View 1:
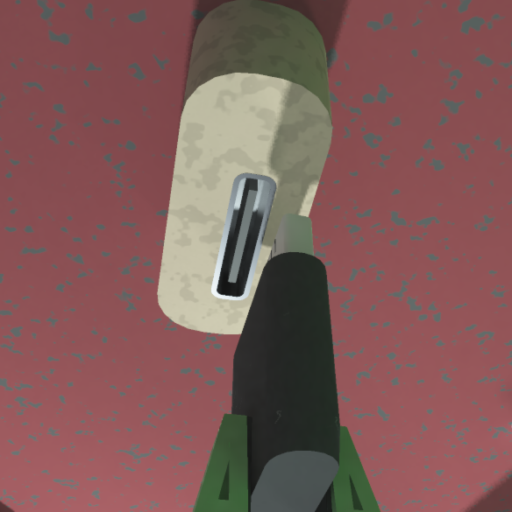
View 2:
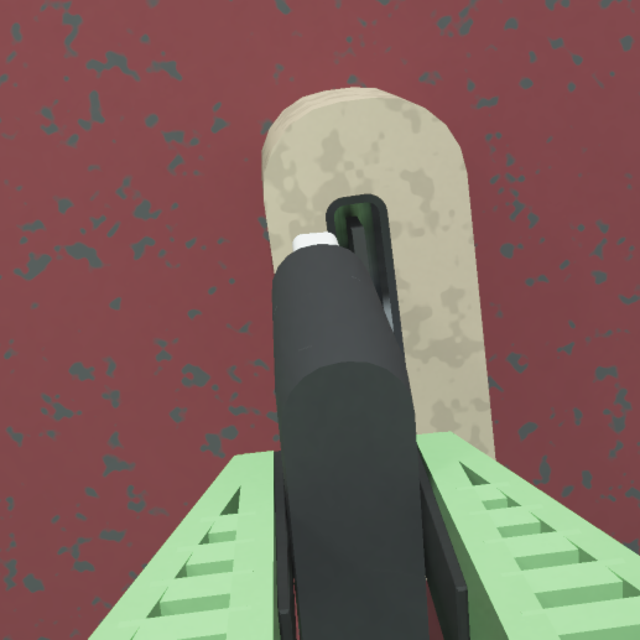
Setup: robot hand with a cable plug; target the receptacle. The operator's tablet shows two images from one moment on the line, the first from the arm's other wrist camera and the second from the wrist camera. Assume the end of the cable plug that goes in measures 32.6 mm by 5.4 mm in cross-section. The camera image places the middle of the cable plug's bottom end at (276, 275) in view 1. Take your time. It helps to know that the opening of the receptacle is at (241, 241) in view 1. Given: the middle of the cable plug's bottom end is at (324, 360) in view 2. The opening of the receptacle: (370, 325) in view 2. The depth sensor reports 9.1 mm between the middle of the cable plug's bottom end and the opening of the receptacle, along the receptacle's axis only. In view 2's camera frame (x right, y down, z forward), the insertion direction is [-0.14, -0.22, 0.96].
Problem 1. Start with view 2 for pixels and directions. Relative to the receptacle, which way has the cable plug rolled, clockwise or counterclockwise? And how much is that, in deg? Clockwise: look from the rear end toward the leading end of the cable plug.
clockwise, 3 degrees
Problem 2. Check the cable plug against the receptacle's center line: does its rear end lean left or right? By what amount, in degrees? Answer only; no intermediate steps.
left, 1 degree
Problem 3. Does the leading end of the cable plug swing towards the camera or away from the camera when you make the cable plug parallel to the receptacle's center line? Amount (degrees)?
away, 1 degree
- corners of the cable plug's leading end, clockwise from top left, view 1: (283, 211), (313, 216), (270, 330), (244, 327)
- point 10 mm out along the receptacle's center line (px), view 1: (240, 277)
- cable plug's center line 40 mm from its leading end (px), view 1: (280, 459)
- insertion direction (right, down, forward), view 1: [-0.07, -0.70, 0.71]
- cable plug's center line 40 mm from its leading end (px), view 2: (351, 507)
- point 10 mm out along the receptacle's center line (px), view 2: (379, 347)
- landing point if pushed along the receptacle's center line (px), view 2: (320, 340)
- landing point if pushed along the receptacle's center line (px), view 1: (276, 243)
